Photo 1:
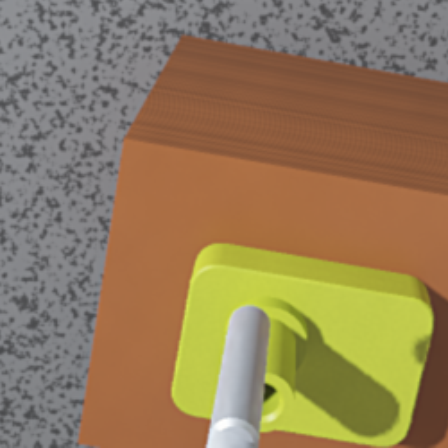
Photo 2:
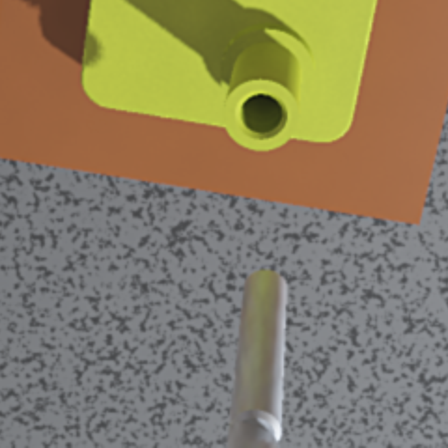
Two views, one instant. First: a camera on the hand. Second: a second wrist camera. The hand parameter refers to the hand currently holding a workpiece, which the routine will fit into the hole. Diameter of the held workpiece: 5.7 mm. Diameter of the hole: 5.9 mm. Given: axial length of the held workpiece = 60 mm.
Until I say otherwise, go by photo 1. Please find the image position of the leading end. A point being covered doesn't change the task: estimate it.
(250, 322)

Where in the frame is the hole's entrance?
(260, 402)

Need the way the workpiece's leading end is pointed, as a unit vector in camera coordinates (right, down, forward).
[0.01, -0.18, 0.98]

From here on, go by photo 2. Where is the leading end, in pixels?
(265, 285)

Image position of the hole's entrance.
(261, 115)

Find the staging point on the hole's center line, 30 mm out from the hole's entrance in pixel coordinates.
(244, 224)

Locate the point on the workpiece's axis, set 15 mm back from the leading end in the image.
(259, 360)

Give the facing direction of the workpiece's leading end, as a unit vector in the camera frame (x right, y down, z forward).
[-0.02, -0.31, 0.95]

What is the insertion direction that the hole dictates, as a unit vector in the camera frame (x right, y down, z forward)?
[-0.02, -0.28, 0.96]

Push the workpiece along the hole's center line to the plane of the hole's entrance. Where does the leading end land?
(269, 244)

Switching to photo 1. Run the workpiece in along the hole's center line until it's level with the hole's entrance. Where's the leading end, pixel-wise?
(254, 285)

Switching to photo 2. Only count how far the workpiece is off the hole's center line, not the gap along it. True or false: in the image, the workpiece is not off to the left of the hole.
True

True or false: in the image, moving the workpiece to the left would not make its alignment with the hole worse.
True

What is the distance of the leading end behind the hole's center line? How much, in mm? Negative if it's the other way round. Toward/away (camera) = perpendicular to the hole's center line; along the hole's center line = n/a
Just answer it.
19.7

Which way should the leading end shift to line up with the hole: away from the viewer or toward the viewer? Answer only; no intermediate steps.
toward

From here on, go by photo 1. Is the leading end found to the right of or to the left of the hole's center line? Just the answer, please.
left

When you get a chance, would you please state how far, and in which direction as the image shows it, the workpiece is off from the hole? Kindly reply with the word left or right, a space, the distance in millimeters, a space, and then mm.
left 2.7 mm

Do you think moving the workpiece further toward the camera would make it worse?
Yes
